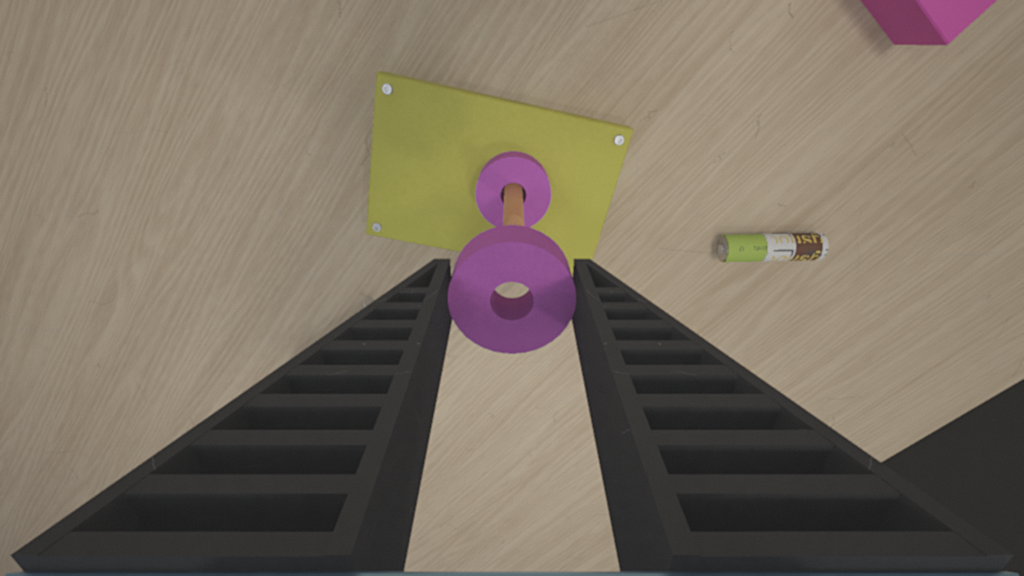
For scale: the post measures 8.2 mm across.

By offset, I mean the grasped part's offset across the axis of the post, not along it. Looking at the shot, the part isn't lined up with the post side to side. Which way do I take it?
Right
